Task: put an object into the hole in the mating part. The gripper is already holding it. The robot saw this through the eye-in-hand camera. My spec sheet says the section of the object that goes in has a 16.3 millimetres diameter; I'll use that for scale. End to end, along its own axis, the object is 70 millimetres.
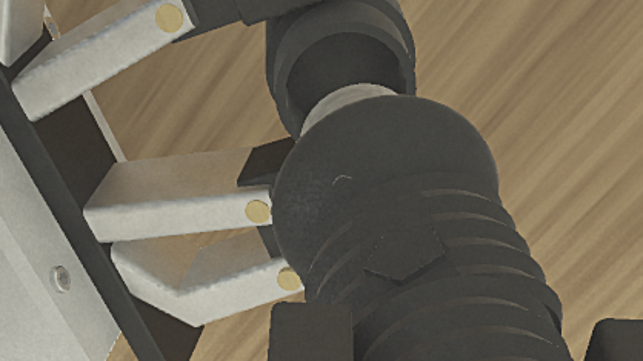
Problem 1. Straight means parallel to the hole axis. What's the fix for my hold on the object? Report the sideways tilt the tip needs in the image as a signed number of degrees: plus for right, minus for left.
5.1°

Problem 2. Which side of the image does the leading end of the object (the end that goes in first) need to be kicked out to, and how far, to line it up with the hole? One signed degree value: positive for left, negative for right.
-5.1°

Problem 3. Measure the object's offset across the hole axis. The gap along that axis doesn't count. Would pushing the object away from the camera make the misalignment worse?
Yes

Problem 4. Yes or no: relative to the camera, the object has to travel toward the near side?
Yes

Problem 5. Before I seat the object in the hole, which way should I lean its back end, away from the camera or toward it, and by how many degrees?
Toward the camera, by 6.4 degrees.

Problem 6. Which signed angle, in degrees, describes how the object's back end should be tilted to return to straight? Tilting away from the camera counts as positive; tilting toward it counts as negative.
-6.4°

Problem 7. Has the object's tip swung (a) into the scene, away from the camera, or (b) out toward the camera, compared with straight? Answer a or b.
b
